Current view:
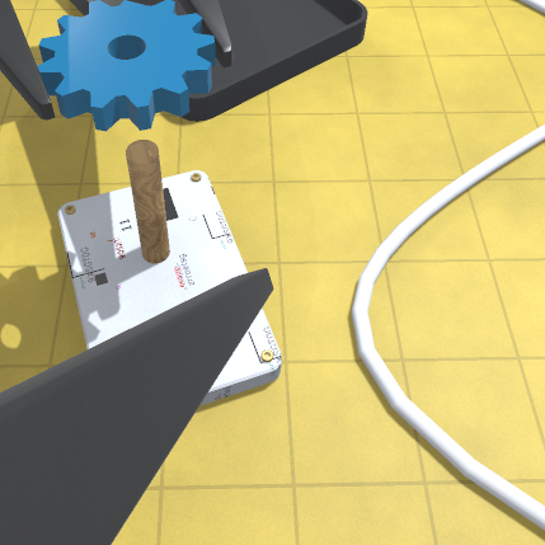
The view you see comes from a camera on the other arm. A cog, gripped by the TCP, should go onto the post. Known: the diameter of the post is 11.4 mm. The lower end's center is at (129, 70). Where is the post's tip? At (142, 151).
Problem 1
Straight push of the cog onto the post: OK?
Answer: No. Shift the cog 1.1 mm toward the camera. Then slide it straight on.
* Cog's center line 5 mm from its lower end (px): (128, 58)
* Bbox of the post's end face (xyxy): [125, 139, 158, 163]
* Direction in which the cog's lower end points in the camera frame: [-0.01, 0.69, 0.73]
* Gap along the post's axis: 36.4 mm
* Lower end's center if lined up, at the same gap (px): (131, 72)
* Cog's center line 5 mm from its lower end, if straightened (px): (128, 58)
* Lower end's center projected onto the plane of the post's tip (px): (140, 149)
